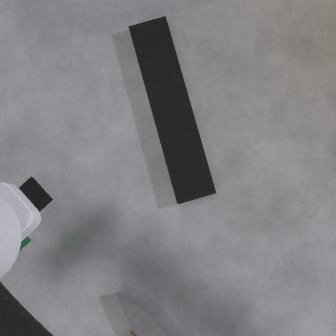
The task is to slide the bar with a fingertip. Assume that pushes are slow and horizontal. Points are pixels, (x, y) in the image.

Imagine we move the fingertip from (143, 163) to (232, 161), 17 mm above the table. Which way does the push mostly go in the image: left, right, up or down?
right

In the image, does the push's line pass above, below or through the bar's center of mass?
Below it

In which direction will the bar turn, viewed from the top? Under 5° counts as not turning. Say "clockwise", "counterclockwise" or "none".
counterclockwise
